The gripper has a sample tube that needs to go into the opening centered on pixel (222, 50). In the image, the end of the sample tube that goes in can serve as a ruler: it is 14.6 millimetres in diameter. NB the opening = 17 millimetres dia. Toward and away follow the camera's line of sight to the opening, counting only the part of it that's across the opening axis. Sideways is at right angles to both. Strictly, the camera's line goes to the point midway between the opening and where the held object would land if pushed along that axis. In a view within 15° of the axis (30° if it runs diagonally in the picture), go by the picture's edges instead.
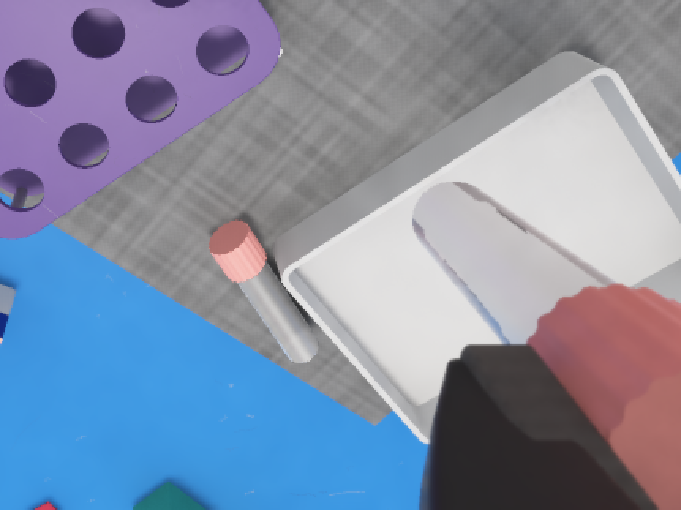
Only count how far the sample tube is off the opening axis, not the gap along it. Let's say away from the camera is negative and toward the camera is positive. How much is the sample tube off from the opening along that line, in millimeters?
-18.9 mm

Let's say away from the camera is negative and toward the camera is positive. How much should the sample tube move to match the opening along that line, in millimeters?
+18.9 mm

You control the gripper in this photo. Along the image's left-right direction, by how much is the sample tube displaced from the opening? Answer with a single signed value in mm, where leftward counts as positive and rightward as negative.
-24.7 mm

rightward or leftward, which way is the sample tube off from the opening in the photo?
rightward

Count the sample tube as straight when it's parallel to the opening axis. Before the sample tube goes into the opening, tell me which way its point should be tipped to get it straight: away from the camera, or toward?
Toward

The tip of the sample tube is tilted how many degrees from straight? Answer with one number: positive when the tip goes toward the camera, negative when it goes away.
-19°
